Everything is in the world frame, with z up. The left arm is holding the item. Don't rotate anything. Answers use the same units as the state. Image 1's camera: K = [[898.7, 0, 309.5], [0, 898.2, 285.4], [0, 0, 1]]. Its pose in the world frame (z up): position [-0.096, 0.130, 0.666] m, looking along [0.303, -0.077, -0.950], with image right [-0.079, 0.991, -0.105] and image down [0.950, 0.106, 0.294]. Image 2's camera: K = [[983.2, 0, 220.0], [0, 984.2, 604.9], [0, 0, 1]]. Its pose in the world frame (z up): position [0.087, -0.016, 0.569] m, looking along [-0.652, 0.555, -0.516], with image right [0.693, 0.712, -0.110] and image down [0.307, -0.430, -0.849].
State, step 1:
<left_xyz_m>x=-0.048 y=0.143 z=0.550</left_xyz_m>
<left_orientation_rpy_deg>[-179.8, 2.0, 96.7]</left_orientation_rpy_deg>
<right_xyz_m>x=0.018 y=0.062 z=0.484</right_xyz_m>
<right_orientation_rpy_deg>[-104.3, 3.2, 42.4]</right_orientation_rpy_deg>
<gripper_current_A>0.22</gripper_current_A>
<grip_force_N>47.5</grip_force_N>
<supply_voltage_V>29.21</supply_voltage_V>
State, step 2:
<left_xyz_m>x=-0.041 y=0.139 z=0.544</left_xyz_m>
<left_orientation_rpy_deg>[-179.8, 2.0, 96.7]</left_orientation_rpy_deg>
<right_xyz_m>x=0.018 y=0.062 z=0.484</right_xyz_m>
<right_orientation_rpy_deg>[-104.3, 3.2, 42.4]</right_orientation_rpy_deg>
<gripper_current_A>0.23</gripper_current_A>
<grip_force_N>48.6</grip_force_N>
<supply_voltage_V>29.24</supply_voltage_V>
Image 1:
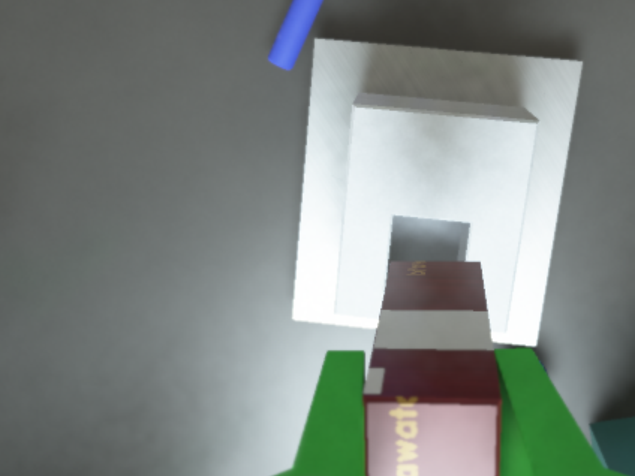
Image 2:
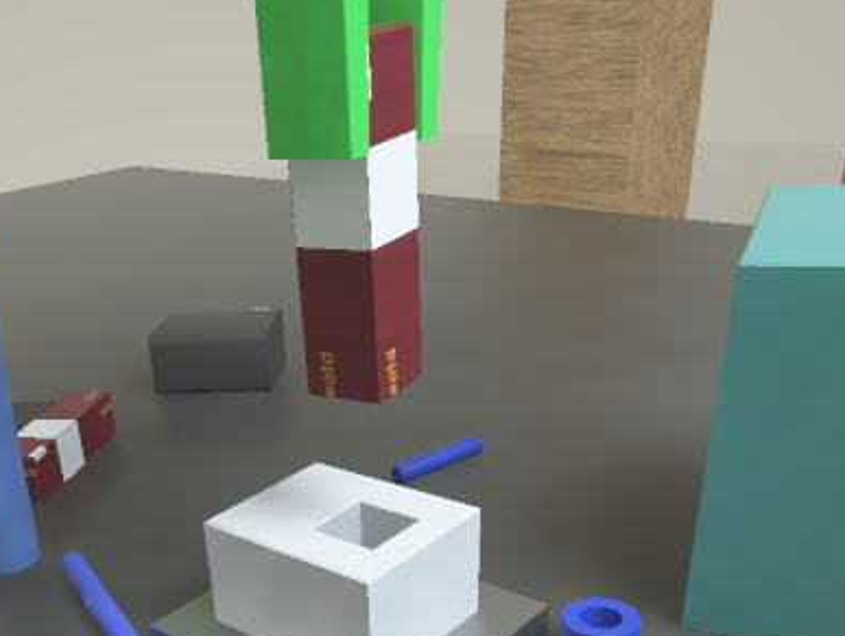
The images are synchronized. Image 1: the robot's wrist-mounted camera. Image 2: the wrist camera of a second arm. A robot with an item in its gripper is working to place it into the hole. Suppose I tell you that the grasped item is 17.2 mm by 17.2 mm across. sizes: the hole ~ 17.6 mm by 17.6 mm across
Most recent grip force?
48.6 N

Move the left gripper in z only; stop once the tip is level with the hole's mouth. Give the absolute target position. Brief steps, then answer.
Now at x=-0.041 y=0.139 z=0.544
Move by x=0.000 y=0.000 z=-0.032
x: -0.041 + 0.000 = -0.041
y: 0.139 + 0.000 = 0.139
z: 0.544 - 0.032 = 0.512
=> x=-0.041 y=0.139 z=0.512
